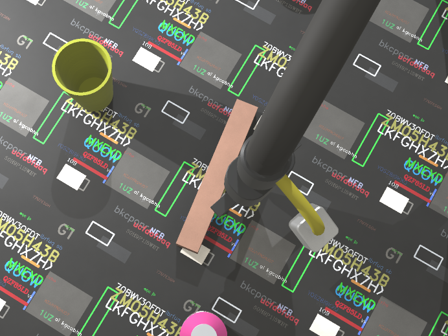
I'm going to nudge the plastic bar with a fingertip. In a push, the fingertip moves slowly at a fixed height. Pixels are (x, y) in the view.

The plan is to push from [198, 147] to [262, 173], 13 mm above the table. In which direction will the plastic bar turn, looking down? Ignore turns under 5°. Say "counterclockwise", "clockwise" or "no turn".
clockwise
